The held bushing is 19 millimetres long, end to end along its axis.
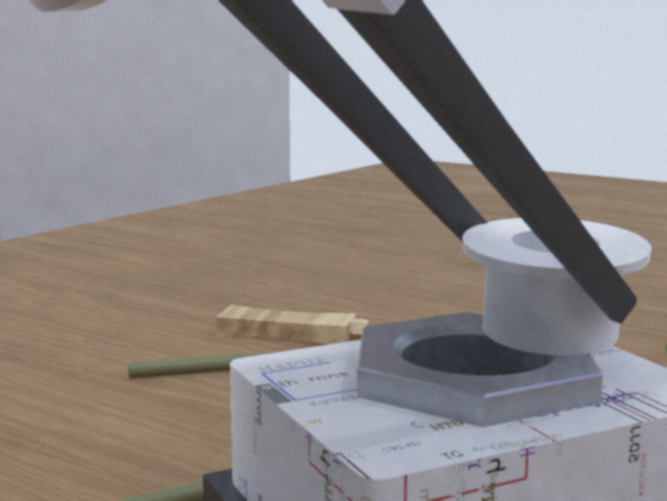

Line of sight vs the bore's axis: 72°
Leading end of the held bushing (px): (549, 329)
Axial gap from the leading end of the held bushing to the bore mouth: 1.0 mm

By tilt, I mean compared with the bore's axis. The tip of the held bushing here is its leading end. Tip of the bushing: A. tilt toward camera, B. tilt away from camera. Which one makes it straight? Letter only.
A
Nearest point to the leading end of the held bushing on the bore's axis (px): (474, 343)
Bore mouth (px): (474, 347)
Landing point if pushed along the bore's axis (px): (549, 334)
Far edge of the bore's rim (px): (477, 326)
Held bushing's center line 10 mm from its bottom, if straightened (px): (551, 282)

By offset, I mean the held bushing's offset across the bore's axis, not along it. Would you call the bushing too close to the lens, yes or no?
No

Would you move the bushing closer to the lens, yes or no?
Yes
